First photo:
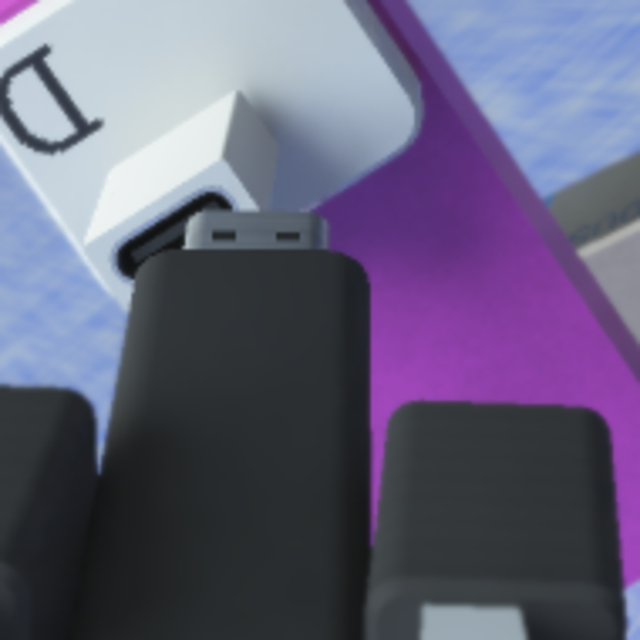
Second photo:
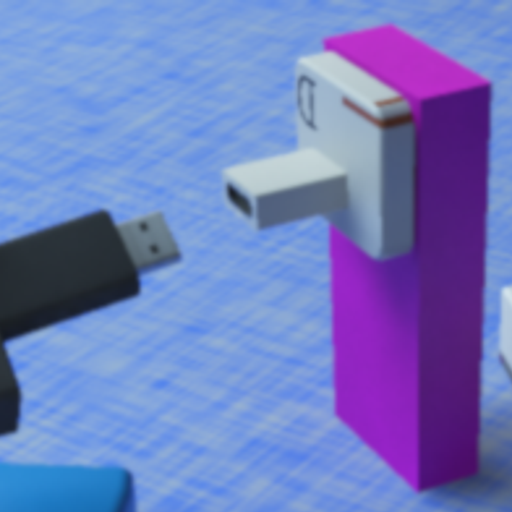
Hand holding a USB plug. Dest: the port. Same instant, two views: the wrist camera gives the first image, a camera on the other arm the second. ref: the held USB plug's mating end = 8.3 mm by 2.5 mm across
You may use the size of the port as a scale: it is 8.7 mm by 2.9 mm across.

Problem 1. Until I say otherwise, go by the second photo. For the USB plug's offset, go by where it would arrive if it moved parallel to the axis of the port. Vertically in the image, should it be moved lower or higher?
Higher

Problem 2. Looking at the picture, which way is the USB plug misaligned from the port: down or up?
Down

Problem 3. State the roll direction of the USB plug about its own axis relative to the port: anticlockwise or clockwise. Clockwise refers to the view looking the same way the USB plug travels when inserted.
clockwise

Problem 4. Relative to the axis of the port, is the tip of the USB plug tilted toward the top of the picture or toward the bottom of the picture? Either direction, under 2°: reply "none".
up

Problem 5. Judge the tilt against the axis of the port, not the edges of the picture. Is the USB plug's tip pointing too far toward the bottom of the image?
No

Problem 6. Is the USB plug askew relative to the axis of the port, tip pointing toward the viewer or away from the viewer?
toward

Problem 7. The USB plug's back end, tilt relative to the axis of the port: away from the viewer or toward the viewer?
away

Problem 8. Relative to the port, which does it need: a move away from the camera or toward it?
away

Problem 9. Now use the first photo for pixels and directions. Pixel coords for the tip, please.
(258, 228)

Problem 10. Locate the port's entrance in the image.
(174, 236)

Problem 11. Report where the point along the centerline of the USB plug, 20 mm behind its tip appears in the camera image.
(241, 416)

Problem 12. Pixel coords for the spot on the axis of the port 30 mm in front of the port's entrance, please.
(119, 444)

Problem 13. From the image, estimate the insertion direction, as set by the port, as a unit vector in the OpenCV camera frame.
[-0.02, -0.16, 0.99]

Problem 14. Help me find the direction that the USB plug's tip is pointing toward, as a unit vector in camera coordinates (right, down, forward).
[-0.03, -0.28, 0.96]

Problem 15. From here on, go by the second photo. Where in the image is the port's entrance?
(239, 200)

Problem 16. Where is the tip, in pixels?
(170, 235)

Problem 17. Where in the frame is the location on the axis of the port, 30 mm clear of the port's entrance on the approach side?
(44, 248)

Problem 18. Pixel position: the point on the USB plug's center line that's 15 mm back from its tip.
(69, 270)

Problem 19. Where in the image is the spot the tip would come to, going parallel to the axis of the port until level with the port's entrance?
(264, 211)

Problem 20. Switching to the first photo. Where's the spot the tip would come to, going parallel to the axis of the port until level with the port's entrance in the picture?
(271, 148)

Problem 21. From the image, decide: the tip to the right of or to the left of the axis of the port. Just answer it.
right

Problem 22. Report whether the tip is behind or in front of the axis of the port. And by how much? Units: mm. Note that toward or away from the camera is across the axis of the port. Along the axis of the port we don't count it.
7.2 mm in front

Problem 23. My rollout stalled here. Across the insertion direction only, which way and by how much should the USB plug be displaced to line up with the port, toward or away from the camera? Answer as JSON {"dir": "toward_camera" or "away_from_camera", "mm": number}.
{"dir": "away_from_camera", "mm": 7.2}

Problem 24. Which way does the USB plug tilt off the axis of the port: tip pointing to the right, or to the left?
left

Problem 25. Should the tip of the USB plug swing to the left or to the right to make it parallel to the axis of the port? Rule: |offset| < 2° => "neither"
right
